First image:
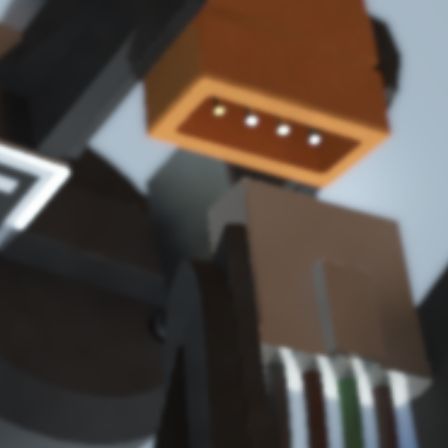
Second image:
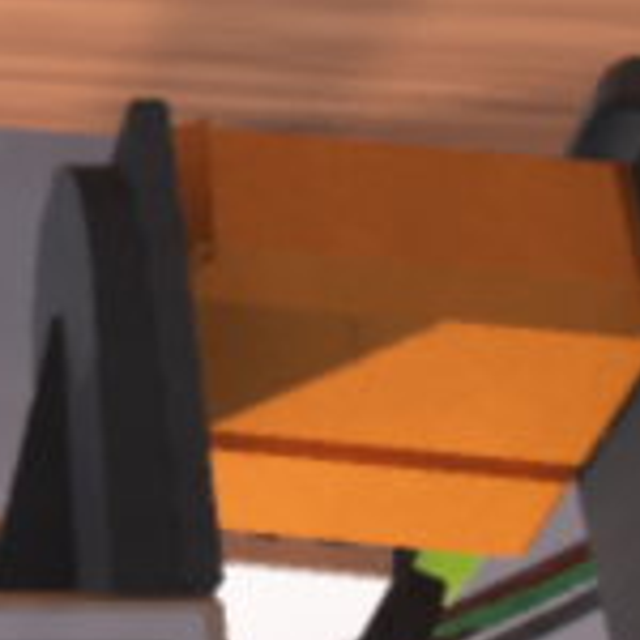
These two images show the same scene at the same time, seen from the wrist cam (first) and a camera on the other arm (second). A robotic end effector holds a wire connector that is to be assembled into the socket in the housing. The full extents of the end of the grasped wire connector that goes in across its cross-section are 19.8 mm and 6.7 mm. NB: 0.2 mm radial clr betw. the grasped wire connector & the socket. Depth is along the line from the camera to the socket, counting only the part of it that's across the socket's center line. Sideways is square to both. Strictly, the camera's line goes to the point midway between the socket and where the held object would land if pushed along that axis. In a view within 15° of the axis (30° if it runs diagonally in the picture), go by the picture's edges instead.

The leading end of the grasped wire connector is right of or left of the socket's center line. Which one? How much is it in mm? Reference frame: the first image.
Right, 2 mm

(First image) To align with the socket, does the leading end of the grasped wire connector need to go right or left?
Left

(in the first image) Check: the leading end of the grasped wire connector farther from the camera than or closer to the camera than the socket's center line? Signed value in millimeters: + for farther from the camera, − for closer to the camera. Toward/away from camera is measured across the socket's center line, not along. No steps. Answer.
0

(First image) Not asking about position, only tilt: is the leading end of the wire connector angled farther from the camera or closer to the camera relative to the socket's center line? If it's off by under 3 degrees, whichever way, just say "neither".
neither

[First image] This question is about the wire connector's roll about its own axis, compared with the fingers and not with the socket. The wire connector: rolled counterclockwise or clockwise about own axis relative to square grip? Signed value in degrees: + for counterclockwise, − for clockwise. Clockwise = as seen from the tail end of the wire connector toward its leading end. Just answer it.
-22
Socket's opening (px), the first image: (269, 136)
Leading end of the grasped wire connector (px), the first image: (304, 214)
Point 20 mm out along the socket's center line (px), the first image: (291, 296)
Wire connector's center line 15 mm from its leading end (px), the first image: (323, 342)
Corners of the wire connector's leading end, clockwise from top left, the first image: (205, 209), (242, 175), (401, 219), (359, 249)
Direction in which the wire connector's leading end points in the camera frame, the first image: [0.00, -0.88, 0.47]
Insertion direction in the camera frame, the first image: [0.00, -0.88, 0.47]
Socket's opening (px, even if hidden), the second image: (305, 456)
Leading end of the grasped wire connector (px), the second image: (237, 520)
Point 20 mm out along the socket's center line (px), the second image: (235, 614)
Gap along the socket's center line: 11 mm
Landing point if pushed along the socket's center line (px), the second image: (274, 431)
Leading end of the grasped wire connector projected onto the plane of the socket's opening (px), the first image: (291, 132)
